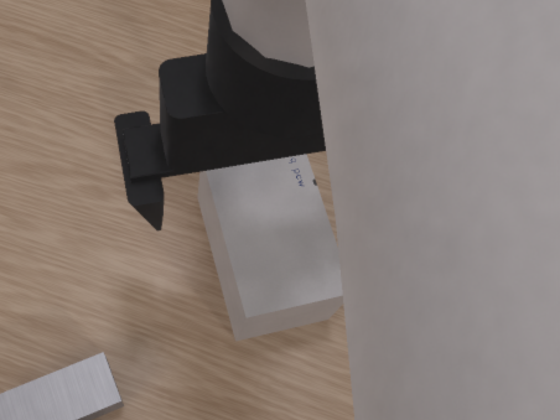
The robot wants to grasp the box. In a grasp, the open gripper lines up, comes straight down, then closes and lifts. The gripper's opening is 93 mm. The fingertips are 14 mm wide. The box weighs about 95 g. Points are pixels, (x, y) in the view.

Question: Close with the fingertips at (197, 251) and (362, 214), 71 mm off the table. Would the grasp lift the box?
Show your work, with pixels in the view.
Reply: Way in: clear.
Between the pads: nothing. They close 5 mm short of it.
Answer: No.
